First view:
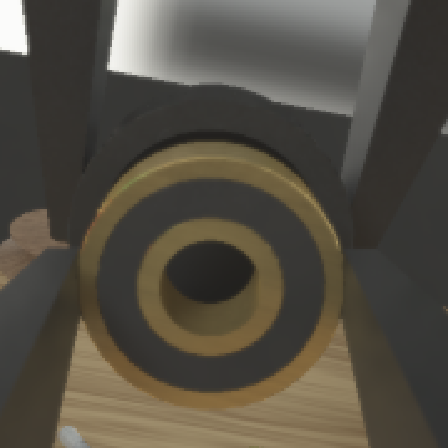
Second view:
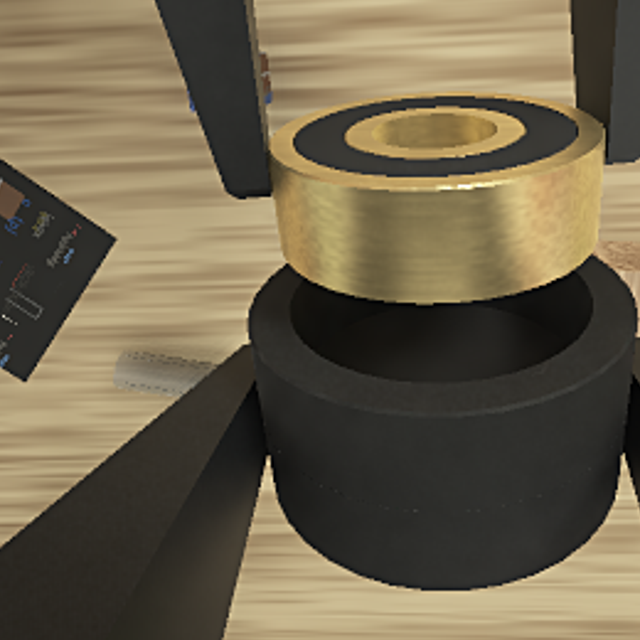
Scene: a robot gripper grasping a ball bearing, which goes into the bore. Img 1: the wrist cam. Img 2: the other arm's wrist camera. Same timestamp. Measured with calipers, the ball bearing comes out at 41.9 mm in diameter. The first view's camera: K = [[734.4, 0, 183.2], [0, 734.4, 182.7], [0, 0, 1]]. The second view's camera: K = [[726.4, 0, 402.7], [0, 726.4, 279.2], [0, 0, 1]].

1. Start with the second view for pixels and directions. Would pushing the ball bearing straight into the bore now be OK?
Yes. It's lined up and straight, so guide it straight in.
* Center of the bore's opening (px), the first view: (209, 241)
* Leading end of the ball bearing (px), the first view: (209, 260)
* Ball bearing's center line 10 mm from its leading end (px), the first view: (210, 281)
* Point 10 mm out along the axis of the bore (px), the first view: (209, 259)
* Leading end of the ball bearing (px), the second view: (437, 227)
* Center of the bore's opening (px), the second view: (439, 295)
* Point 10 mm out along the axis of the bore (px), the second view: (437, 229)
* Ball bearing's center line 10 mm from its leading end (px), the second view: (435, 155)
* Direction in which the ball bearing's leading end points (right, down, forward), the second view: [0.05, 0.89, 0.46]
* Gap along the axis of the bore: 10.3 mm
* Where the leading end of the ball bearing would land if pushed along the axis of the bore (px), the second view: (439, 294)
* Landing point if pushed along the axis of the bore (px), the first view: (209, 242)

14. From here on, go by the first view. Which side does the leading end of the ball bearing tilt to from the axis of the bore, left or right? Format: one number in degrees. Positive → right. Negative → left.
0

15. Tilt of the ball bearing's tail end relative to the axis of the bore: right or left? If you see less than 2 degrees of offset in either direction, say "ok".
ok

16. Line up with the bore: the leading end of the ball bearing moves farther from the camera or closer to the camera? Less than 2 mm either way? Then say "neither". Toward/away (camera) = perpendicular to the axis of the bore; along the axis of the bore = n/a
neither
